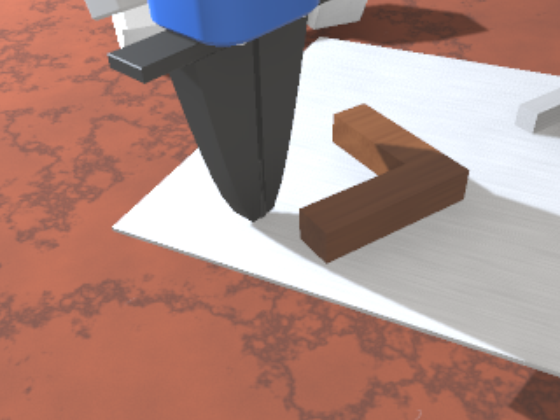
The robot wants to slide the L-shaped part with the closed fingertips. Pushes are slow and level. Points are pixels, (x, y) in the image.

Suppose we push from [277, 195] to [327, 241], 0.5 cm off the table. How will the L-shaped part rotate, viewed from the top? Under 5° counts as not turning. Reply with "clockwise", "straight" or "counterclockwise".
counterclockwise
